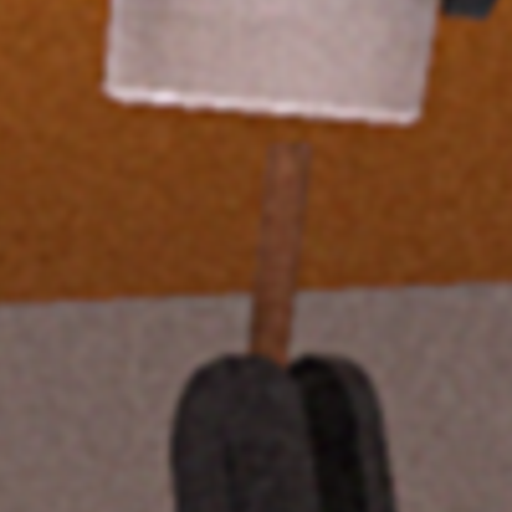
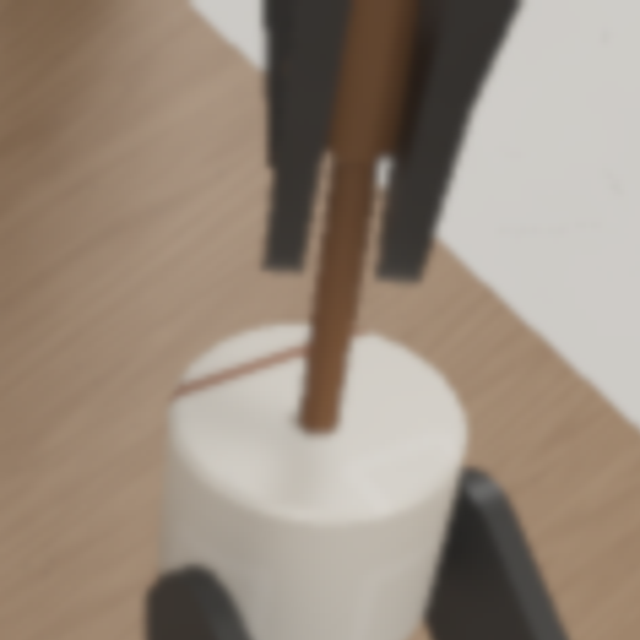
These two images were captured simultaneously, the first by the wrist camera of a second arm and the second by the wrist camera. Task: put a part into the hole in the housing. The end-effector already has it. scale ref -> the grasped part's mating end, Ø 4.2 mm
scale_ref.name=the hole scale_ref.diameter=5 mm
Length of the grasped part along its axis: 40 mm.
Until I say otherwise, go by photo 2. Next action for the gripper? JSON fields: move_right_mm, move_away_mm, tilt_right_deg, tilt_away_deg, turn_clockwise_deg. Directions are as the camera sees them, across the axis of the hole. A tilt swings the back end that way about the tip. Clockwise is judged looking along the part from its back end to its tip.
{"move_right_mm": -0.5, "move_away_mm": 4.5, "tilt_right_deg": 1, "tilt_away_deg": 1, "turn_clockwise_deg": 0}
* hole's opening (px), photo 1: (267, 110)
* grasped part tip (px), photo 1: (290, 143)
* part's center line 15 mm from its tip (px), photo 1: (271, 316)
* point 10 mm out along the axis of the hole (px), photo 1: (252, 226)
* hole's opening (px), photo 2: (313, 418)
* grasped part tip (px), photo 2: (317, 424)
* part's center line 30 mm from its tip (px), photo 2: (365, 97)
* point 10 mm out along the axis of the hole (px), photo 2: (329, 322)
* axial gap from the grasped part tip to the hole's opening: 3 mm
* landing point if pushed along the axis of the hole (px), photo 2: (313, 448)
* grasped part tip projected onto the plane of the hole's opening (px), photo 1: (294, 112)

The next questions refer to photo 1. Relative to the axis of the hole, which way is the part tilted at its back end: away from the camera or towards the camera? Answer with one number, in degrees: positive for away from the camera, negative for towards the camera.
-0.1

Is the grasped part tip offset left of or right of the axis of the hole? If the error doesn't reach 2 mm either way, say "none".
right
